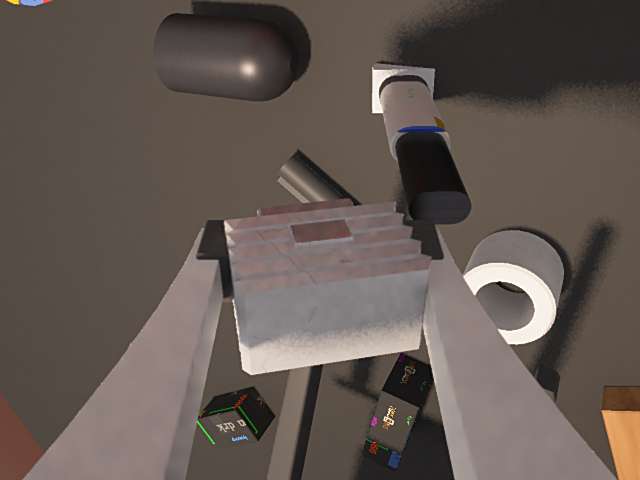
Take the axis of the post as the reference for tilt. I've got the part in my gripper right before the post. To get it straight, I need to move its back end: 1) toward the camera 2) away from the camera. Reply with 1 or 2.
1

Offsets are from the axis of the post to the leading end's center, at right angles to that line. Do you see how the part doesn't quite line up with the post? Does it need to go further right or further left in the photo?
It needs to go further right.

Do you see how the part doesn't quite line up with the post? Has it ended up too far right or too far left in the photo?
It's ended up too far left.

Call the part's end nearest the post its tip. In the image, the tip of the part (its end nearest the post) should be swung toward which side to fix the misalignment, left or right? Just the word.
right

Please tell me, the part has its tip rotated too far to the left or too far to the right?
Too far to the left.

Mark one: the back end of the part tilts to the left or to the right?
right
